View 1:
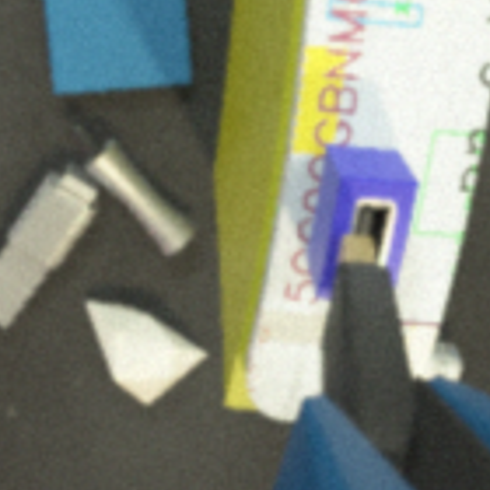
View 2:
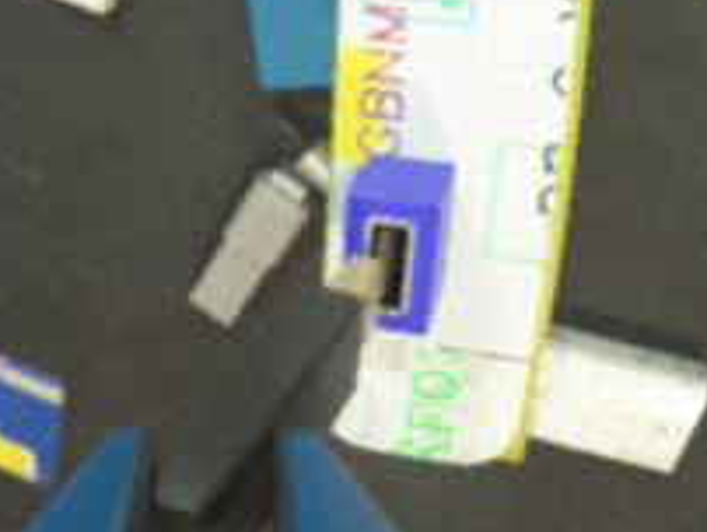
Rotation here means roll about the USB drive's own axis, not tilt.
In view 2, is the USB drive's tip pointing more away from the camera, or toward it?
Away
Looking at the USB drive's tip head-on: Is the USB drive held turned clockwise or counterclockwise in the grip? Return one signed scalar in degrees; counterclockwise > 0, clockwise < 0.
0
